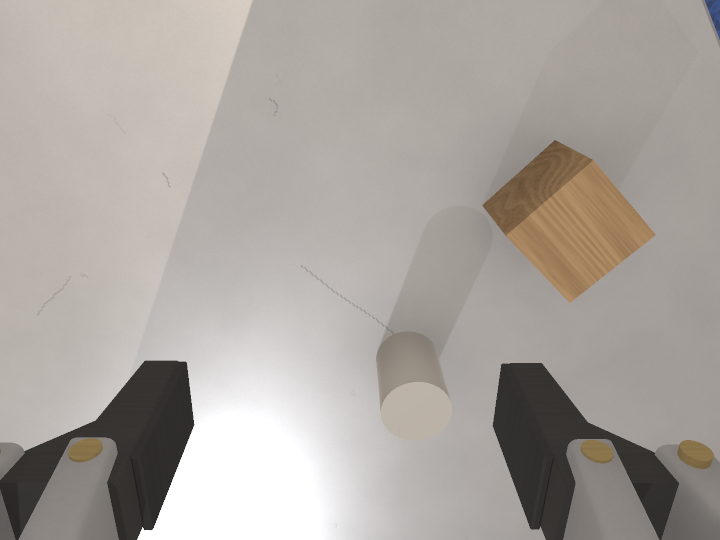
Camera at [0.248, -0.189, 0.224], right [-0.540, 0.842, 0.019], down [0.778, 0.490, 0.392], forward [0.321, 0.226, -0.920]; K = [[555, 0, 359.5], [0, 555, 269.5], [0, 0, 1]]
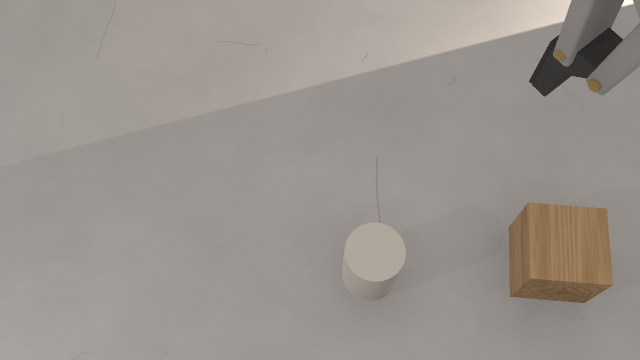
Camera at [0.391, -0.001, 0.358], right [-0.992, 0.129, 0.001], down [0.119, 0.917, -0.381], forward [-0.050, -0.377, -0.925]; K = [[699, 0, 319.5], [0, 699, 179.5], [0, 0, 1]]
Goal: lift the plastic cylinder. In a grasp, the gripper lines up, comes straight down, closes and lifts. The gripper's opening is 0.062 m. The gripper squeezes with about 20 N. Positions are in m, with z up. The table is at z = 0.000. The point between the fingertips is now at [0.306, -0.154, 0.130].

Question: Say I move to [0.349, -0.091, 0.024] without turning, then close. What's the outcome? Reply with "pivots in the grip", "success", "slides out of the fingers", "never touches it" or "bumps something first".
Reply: success

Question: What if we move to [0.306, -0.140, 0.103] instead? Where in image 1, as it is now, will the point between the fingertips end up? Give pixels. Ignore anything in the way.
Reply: [392, 354]

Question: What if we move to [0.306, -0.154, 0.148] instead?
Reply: [344, 455]
